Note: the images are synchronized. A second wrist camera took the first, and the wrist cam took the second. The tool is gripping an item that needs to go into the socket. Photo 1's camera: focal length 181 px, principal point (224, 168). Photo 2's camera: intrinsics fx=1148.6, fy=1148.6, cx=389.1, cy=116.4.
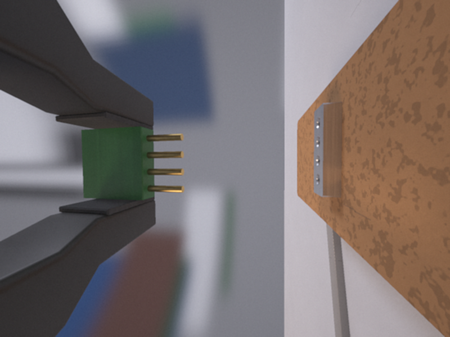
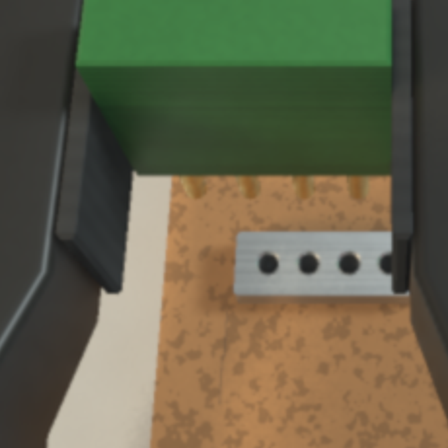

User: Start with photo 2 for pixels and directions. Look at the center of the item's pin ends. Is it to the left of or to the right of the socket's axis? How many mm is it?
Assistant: left, 3.7 mm

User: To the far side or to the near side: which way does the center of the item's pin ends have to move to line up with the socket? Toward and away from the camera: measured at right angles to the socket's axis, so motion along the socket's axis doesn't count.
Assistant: far side

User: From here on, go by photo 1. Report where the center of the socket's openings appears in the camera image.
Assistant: (318, 151)

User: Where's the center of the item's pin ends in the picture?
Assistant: (182, 163)

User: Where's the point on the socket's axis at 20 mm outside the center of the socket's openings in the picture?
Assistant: (243, 152)

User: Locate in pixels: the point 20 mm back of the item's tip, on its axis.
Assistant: (123, 163)

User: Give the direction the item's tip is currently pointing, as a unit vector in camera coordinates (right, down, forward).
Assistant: [0.98, 0.00, -0.21]

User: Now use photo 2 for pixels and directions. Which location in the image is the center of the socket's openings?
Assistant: (328, 263)

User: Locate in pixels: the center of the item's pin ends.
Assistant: (277, 189)

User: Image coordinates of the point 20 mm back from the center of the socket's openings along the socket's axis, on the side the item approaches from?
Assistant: (319, 210)

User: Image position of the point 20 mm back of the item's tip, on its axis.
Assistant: (254, 100)

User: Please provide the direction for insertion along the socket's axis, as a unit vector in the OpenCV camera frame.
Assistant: [0.00, 0.40, 0.91]

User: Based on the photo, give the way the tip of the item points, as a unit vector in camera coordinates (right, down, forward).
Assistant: [0.00, 0.40, 0.91]

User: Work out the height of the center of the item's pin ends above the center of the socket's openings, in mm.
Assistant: 37.5 mm

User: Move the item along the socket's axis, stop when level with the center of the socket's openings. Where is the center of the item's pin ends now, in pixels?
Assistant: (304, 294)

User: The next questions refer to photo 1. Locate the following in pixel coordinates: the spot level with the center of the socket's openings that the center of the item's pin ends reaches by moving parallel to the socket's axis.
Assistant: (322, 162)

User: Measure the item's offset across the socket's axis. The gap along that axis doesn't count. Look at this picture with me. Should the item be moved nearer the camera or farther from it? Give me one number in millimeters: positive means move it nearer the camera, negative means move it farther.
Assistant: -4.0 mm

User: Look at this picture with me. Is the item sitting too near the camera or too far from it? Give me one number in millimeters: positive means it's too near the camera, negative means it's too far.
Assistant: +4.0 mm
